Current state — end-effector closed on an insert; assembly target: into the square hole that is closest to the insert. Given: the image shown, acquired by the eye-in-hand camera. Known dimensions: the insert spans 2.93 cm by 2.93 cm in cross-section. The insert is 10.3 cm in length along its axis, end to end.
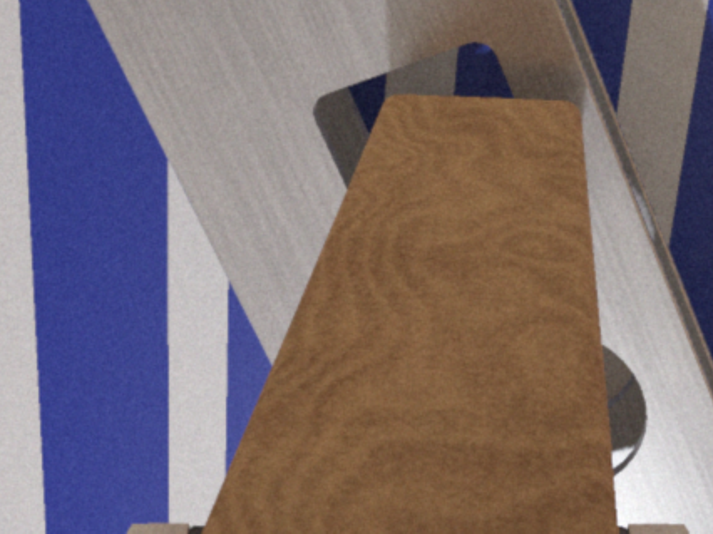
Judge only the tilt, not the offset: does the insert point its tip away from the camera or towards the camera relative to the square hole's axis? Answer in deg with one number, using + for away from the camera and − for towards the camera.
1
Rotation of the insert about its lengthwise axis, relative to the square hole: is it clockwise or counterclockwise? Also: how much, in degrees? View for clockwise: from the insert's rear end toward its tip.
23° clockwise
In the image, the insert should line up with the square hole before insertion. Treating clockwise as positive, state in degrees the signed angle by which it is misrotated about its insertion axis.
+23°
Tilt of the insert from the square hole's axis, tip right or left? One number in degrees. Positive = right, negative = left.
-1
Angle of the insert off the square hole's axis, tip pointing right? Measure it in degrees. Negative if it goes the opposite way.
-1
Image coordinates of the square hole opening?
(433, 156)
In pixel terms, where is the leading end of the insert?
(479, 189)
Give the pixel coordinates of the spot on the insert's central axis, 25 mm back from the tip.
(467, 272)
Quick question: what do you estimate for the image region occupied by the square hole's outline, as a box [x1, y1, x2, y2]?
[305, 35, 562, 267]
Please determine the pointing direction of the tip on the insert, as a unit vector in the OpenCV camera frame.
[0.13, -0.28, 0.95]
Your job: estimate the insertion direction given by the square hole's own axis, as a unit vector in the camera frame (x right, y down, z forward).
[0.15, -0.29, 0.94]
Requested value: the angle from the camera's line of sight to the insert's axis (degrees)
25
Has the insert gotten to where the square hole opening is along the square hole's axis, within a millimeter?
No
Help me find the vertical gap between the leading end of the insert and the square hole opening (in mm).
8
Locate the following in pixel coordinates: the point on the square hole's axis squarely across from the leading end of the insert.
(426, 179)
